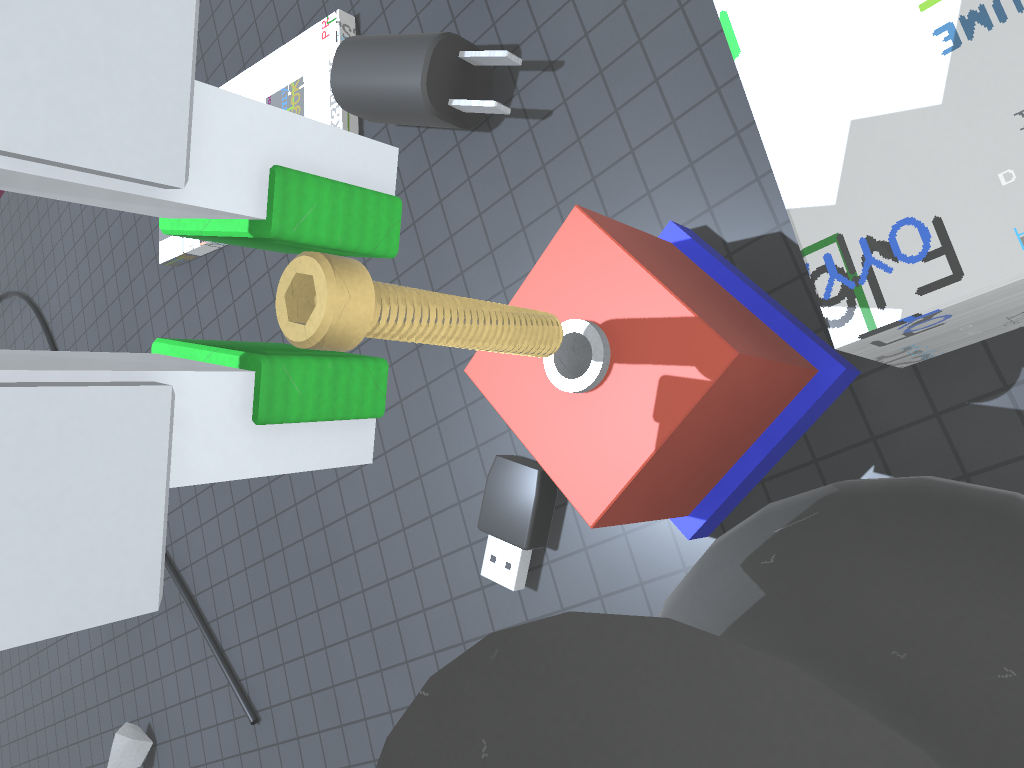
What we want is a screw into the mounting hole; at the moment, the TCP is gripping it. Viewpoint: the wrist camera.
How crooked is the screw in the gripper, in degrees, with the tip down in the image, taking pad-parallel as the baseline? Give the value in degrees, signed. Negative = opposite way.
2

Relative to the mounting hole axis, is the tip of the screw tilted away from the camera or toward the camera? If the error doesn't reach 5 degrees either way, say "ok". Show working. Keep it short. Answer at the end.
If it were straight, the screw would be seen about 38° from end-on
It's seen about 38° from end-on
Its tail end leans 38 - 38 = 0°
So: ok

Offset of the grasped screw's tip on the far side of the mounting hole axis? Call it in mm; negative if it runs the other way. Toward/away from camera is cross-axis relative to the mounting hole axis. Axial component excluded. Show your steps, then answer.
Tip at (545, 335), mounting hole at (572, 355)
Gap along the axis ≈ 9.6 mm
Pushed straight in, it lands at (577, 341)
Its miss has a component of 2.7 px toward the camera
Scale that way ≈ 4.47 px/mm
Offset = 2.7 / 4.47 = 0.6 mm
So: -0.6

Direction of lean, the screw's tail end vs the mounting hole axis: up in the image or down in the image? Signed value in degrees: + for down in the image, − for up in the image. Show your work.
Tip at (545, 335)
50 mm back along its center line: (302, 299)
If it were straight, that would be at (303, 291)
The difference has a component of 7.6 px down in the image
At about 8.0 px/mm, that's 7.6 / 8.0 = 1.0 mm
Its tail end leans asin(1.0 / 50) = 1° that way, so its tip points up in the image
So: 1

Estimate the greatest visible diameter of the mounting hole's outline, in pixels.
47 px

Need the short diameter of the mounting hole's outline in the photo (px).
38 px

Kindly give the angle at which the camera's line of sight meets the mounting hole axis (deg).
36 degrees

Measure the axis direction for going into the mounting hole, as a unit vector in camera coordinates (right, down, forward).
[0.64, 0.06, 0.76]

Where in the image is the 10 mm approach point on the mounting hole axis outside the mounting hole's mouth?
(538, 350)

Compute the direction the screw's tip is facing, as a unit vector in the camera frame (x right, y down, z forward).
[0.65, 0.04, 0.76]

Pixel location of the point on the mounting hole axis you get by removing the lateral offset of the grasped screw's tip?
(540, 350)
